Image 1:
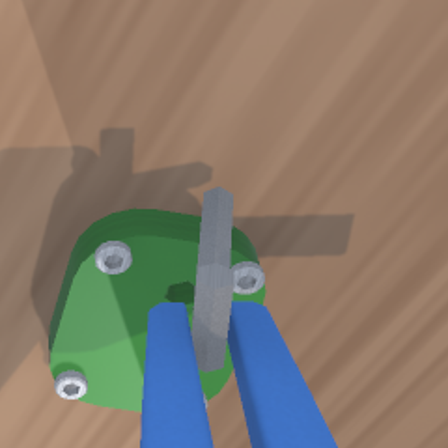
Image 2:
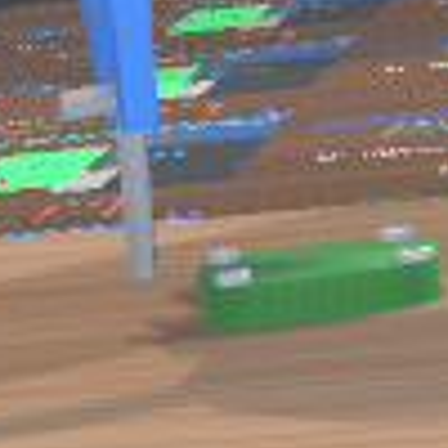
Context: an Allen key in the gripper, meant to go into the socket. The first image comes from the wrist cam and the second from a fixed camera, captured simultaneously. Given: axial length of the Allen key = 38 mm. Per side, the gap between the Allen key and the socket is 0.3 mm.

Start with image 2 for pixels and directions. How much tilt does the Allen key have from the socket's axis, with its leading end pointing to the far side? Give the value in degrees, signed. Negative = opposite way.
11
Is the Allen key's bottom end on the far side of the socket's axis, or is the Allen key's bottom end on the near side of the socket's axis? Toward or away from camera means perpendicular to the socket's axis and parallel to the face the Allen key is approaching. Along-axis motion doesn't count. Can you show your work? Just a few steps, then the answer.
Image 2: leading end at (143, 277), socket at (263, 264)
Image 1: leading end at (218, 198), socket at (182, 295)
Let g be the gap along the axis, d the offset away from image 2's camera, and s the offset to the right in image 2
s ≈ -22.3 mm
In image 2 it looks 0.1 mm out along the axis: 0.98 g + 0.18 d = 0.1
In image 1 it looks 8.5 mm across the axis (right is positive): 0.89 d - 0.46 s = 8.5
Solving: g = 0.5 mm, d = -2.0 mm
Answer: Near side
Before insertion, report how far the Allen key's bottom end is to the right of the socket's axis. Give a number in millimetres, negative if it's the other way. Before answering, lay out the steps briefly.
Leading end at (143, 277), socket at (263, 264)
Gap along the axis ≈ 0.6 mm
Pushed straight in, it lands at (144, 280)
Its miss has a component of 120.7 px left
Scale that way ≈ 5.41 px/mm
Offset = 120.7 / 5.41 = 22.3 mm
Answer: -22.3
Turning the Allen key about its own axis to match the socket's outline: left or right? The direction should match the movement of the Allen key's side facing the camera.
Left
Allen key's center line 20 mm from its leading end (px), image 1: (212, 274)
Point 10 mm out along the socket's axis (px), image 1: (190, 334)
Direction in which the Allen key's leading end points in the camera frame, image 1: [0.23, -0.59, 0.77]
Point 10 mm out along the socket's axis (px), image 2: (258, 211)
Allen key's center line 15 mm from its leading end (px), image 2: (137, 201)
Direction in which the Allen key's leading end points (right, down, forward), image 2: [0.12, 0.90, 0.43]
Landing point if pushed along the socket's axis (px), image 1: (217, 196)
